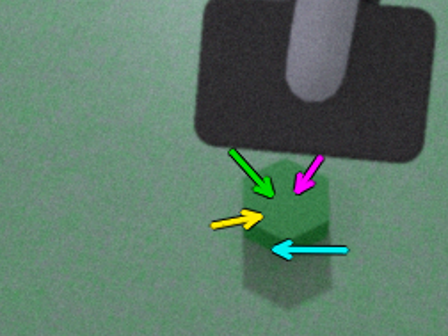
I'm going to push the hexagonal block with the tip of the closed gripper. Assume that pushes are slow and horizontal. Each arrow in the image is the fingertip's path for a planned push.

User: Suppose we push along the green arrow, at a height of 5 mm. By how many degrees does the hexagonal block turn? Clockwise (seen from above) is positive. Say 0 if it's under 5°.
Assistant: 0
